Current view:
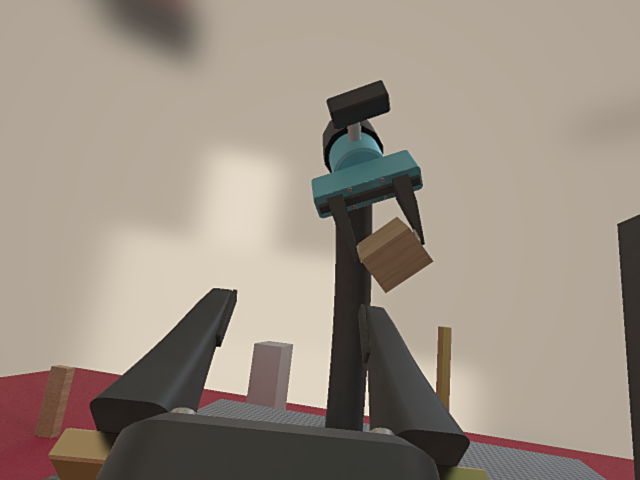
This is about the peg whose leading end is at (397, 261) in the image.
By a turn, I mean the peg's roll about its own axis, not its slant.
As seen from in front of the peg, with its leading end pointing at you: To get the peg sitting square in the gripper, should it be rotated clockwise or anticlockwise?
Clockwise
